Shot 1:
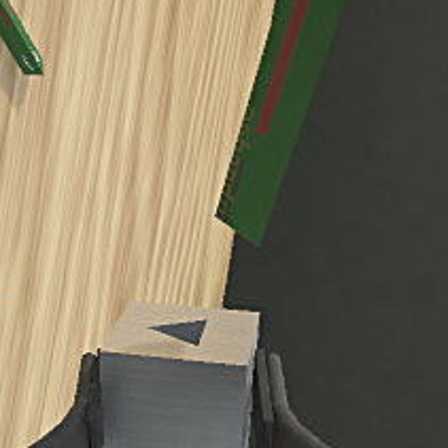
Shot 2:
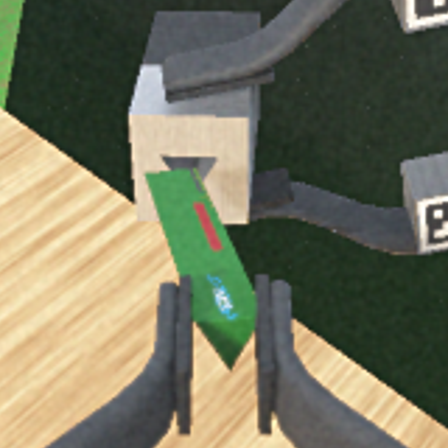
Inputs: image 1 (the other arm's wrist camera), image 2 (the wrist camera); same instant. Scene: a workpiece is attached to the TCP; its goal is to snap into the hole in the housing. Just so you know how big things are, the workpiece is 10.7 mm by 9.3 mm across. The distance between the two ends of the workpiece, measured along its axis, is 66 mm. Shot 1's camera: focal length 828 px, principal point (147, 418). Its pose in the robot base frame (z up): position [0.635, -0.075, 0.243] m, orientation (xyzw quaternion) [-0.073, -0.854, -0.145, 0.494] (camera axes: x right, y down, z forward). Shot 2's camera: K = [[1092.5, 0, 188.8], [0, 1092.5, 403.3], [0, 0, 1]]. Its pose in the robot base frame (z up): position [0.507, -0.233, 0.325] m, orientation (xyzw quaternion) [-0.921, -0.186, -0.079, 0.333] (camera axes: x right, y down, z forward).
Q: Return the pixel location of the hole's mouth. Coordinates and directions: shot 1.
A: (183, 330)
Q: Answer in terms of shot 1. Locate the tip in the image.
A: (246, 227)
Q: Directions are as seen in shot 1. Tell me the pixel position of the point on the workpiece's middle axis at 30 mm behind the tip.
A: (298, 69)
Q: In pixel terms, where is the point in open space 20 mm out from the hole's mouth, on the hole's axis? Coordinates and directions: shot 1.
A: (187, 231)
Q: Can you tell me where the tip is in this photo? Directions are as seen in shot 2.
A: (170, 184)
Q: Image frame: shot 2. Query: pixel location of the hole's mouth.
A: (189, 171)
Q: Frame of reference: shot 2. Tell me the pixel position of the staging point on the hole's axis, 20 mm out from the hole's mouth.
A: (180, 224)
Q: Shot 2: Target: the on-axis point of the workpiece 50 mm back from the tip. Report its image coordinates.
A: (211, 290)
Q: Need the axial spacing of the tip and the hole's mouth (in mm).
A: 21.2 mm
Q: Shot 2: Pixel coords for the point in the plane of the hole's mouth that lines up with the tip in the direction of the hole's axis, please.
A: (181, 129)
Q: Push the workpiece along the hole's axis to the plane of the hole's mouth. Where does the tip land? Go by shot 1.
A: (238, 332)
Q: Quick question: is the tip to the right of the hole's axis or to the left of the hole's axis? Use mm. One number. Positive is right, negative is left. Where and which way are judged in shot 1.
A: 10.8
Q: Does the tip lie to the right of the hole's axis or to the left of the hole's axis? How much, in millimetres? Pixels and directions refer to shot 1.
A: right, 10.8 mm
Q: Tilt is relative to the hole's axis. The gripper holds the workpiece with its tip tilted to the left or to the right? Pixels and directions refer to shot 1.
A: The tip is tilted to the left.
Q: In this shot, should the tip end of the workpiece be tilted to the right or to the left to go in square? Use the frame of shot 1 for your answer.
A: It should be tilted to the right.
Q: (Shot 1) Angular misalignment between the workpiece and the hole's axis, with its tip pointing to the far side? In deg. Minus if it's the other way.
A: 16
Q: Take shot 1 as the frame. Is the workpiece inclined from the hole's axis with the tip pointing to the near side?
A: no
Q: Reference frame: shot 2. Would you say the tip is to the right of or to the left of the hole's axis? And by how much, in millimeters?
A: left, 3.5 mm
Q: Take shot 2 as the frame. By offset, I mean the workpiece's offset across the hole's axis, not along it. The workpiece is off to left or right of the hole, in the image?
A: Left
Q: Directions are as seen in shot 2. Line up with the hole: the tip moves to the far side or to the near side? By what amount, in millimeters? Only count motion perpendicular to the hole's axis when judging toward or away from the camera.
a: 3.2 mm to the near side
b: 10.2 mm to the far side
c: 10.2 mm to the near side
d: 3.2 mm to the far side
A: b
